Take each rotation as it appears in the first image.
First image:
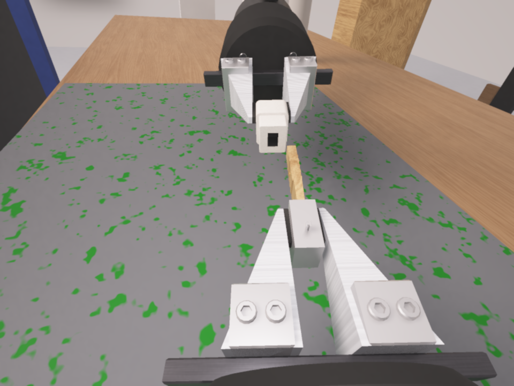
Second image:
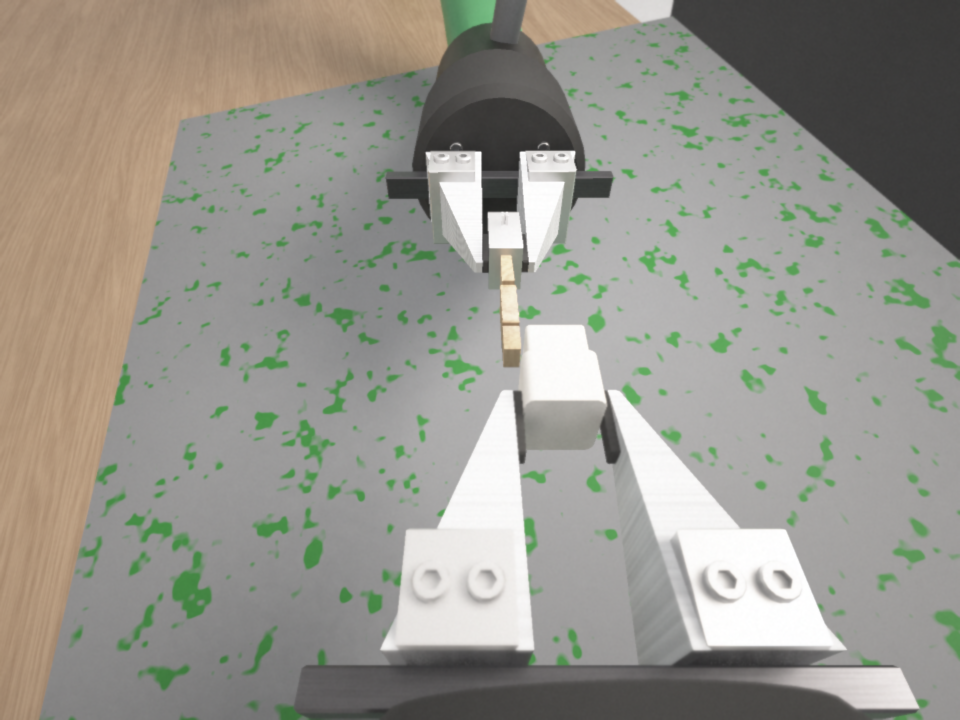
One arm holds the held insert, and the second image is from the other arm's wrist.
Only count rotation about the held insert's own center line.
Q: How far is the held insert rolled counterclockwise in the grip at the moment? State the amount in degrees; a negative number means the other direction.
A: 0
